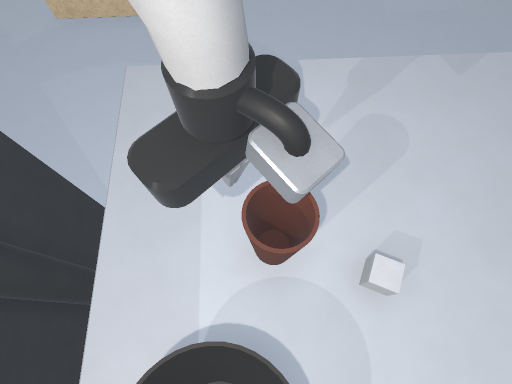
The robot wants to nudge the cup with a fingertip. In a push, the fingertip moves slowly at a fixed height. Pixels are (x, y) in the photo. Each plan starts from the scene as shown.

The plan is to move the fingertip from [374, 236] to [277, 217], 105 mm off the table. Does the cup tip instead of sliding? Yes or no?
Yes

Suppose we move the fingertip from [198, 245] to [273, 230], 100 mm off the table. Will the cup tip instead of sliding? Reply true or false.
true
